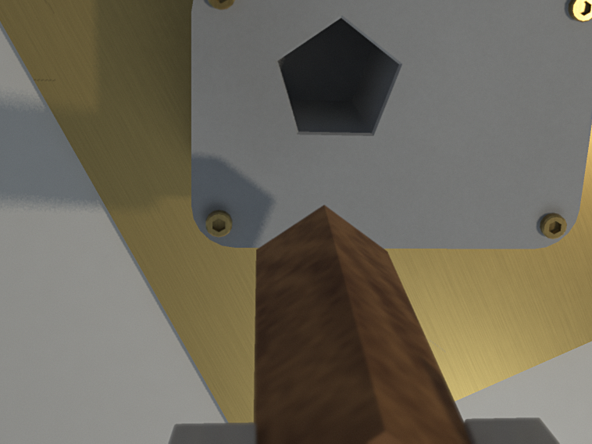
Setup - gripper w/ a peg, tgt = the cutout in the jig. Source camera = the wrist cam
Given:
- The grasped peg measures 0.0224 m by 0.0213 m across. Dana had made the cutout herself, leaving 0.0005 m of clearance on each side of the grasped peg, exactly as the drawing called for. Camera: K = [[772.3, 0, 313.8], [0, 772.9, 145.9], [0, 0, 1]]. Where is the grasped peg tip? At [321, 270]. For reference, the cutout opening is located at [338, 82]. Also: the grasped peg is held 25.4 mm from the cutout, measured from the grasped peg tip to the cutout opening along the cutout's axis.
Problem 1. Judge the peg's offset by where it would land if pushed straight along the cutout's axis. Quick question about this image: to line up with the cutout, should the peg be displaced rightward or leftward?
It should be displaced rightward.
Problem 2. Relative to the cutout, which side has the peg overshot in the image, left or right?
Left
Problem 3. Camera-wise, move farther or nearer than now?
Nearer
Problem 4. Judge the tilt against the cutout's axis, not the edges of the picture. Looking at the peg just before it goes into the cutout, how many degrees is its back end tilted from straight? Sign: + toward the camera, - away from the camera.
+3°
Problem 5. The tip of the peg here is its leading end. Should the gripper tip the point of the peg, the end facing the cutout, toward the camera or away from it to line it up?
Toward the camera
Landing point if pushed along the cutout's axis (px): [309, 217]
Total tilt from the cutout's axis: 3°
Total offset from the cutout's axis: 28.1 mm
